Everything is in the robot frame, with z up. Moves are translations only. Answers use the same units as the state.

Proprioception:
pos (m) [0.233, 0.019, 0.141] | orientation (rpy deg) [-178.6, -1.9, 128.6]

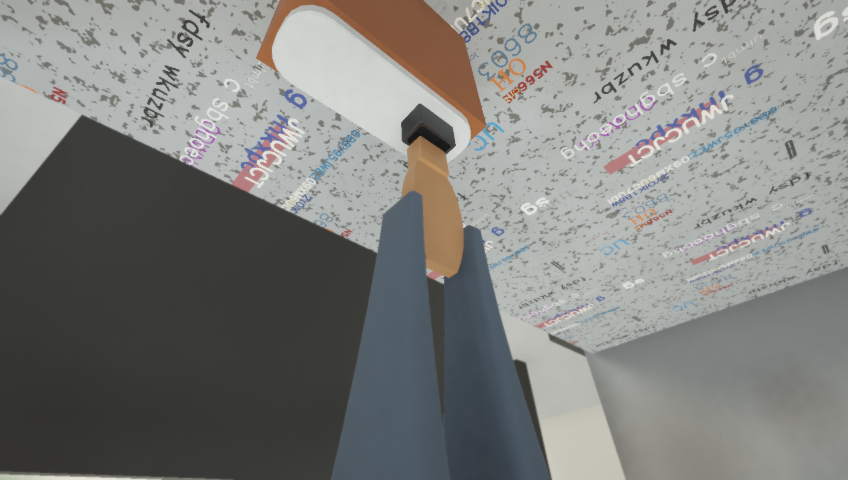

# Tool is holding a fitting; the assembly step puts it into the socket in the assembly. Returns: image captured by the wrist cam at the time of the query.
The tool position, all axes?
[0.233, 0.019, 0.141]
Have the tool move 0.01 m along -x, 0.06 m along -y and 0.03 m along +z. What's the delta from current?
[-0.010, -0.060, 0.030]
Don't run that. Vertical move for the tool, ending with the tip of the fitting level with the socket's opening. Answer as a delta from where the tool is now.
[0.000, 0.000, 0.000]
